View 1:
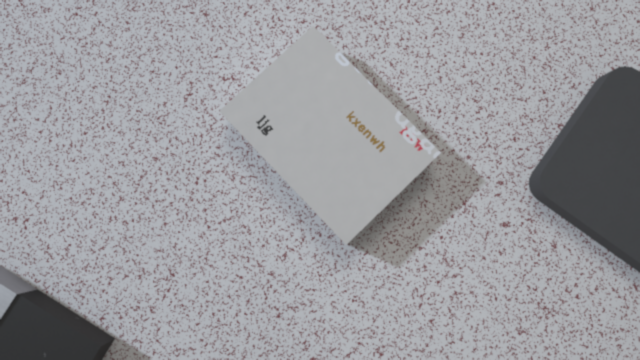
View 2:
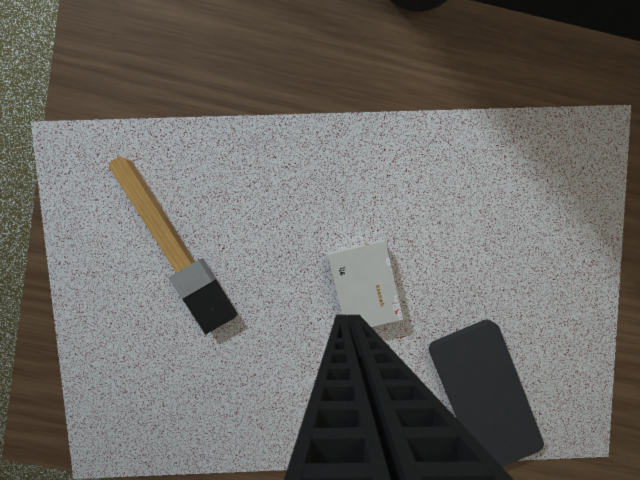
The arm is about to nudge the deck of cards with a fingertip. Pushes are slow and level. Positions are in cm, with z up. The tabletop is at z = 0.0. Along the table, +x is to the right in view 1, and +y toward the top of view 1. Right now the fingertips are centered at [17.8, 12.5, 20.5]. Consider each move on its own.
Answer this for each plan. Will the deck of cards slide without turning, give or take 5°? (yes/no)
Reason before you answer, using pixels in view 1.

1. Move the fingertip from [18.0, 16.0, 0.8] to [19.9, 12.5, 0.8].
Center of mass: [328, 135]
Path: [228, 43] to [265, 114]
Looking along the push, its line passes 2.2 cm right of the center of mass.
Pushing on the right turns it counterclockwise.
Answer: no

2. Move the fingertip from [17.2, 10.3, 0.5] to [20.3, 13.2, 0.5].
Center of mass: [328, 135]
Path: [211, 158] to [274, 100]
Looking along the push, its line passes 3.2 cm left of the center of mass.
Pushing on the left turns it clockwise.
Answer: no

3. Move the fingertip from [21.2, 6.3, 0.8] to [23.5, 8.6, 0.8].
Center of mass: [328, 135]
Path: [291, 242] to [341, 194]
Looking along the push, its line passes 2.4 cm right of the center of mass.
Pushing on the right turns it counterclockwise.
Answer: no

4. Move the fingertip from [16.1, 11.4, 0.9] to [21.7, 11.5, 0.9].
Center of mass: [328, 135]
Path: [185, 134] to [303, 133]
Looking along the push, its line passes 0.1 cm left of the center of mass.
The fingertip meets that side 43° from head-on, so it slides along it, and the force ends up left of the center of mass.
That turns it clockwise.
Answer: no

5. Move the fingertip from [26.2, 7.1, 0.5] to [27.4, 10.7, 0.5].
Center of mass: [328, 135]
Path: [397, 226] to [420, 151]
Looking along the push, its line passes 4.5 cm right of the center of mass.
Pushing on the right turns it counterclockwise.
Answer: no

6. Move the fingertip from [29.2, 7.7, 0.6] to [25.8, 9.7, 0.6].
Center of mass: [328, 135]
Path: [461, 213] to [388, 170]
The line of the push goes through the center of mass.
That leaves almost no lever to turn it.
Answer: yes

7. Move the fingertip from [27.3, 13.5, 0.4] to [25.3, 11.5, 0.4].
Center of mass: [328, 135]
Path: [416, 96] to [375, 135]
Looking along the push, its line passes 1.5 cm left of the center of mass.
Pushing on the left turns it clockwise.
Answer: no

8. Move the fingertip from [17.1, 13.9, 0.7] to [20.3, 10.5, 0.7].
Center of mass: [328, 135]
Path: [209, 85] to [274, 154]
Looking along the push, its line passes 2.5 cm right of the center of mass.
Pushing on the right turns it counterclockwise.
Answer: no
